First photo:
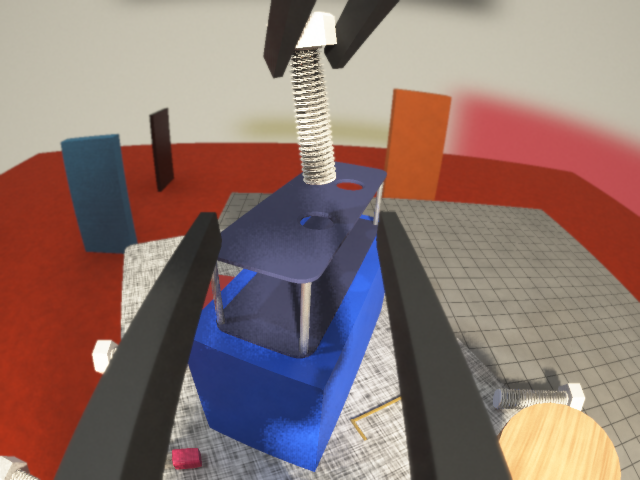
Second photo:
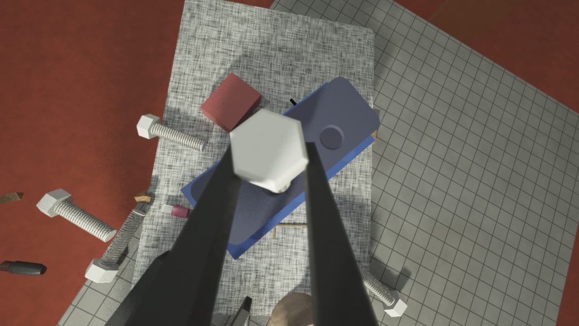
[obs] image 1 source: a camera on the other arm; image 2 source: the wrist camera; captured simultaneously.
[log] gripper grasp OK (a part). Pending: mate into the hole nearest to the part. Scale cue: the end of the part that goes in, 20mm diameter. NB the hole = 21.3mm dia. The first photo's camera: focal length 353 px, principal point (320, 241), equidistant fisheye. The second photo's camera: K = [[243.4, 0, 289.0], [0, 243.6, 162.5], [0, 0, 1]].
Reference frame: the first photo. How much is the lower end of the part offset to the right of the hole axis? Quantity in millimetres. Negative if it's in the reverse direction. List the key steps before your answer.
Tip at (319, 179), hole at (317, 220)
Gap along the axis ≈ 27.3 mm
Pushed straight in, it lands at (317, 220)
Its miss has a component of 0.6 px to the right
Scale that way ≈ 1.6 px/mm
Offset = 0.6 / 1.6 = 0.4 mm
Final answer: 0.4

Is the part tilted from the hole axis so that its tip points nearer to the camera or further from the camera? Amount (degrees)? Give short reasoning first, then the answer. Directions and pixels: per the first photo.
If it were straight, the part would be seen about 70° from end-on
It's seen about 69° from end-on
Its back end leans 70 - 69 = 1° nearer to the camera, so its tip points further from the camera
Final answer: 1° further

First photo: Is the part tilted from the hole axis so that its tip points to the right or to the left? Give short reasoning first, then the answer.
Tip at (319, 179)
50 mm back along its center line: (309, 95)
If it were straight, that would be at (324, 95)
The difference has a component of 14.6 px to the left
At about 1.83 px/mm, that's 14.6 / 1.83 = 8.0 mm
Its back end leans asin(8.0 / 50) = 9° that way, so its tip points to the right
Final answer: Right

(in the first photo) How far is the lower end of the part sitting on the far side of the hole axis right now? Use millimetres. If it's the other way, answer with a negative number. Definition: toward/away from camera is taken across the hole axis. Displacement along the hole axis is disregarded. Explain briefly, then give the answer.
Tip at (319, 179), hole at (317, 220)
Gap along the axis ≈ 27.3 mm
Pushed straight in, it lands at (317, 220)
Its miss has a component of 0.0 px nearer to the camera
Scale that way ≈ 0.71 px/mm
Offset = 0.0 / 0.71 = 0.0 mm
Final answer: 0.0
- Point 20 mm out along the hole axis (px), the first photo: (318, 190)
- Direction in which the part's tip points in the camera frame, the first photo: [0.11, 0.85, 0.51]
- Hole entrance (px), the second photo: (274, 183)
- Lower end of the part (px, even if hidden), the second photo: (278, 180)
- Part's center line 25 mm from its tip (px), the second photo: (276, 175)
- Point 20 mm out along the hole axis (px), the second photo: (276, 181)
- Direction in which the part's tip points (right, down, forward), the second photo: [0.00, 0.23, 0.97]
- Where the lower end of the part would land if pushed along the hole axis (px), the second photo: (275, 183)
